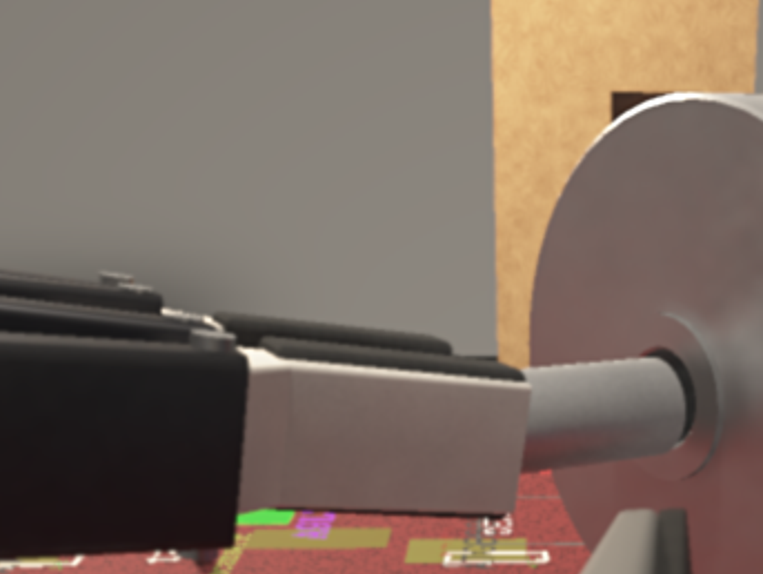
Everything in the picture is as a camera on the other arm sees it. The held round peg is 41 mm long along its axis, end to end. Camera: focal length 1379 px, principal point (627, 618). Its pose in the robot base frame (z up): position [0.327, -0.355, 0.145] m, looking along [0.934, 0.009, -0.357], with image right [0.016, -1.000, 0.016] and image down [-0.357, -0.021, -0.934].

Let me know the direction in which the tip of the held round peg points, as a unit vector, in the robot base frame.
[0.63, -0.78, -0.03]
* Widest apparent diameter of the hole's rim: 97 px
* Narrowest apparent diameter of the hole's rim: 61 px
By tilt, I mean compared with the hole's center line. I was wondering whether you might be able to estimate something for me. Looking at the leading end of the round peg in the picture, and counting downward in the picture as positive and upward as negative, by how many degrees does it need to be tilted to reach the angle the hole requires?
-2°
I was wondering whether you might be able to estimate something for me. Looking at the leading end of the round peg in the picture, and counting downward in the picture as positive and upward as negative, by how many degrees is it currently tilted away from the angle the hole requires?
+2°
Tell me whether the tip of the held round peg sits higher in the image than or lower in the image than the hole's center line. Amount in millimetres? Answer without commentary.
1.1 mm lower
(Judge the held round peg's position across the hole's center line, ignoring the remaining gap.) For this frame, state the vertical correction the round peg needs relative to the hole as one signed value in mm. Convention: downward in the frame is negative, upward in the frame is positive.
+1.1 mm
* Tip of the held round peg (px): (653, 406)
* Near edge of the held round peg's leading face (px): (684, 401)
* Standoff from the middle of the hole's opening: 4.9 mm
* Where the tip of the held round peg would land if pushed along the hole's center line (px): (677, 402)
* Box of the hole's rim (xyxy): [631, 349, 693, 446]
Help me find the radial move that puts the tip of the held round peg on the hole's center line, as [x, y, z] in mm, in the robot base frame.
[3.0, 2.5, 0.1]
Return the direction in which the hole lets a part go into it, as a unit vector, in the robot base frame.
[0.65, -0.76, 0.00]
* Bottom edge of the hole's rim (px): (668, 446)
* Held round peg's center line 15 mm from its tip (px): (575, 415)
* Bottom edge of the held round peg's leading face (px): (659, 454)
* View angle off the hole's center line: 50°
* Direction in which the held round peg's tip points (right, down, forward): [0.79, -0.18, 0.59]
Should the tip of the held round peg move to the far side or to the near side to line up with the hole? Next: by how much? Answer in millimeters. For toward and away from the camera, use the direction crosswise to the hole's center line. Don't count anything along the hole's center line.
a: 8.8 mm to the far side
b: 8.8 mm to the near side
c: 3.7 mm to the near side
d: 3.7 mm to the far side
d
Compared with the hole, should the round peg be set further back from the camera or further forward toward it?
Further back
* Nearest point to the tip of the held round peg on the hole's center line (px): (637, 402)
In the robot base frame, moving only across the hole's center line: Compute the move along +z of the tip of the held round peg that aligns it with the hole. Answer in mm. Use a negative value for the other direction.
+0.1
